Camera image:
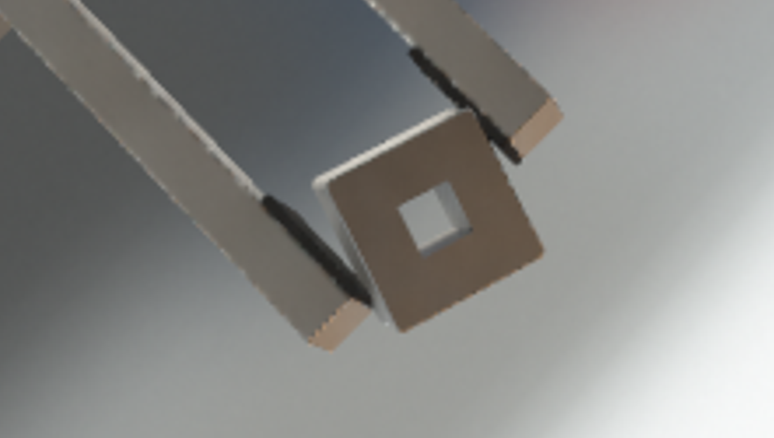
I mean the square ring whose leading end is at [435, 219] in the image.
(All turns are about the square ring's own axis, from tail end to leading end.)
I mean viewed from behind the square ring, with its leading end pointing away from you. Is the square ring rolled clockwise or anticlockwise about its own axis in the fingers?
anticlockwise
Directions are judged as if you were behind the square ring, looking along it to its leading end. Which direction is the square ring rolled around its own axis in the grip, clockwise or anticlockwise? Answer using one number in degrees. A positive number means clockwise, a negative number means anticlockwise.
-18
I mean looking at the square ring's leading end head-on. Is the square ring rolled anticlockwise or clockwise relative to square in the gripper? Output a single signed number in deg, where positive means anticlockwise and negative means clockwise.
-18
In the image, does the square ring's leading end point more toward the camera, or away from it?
toward
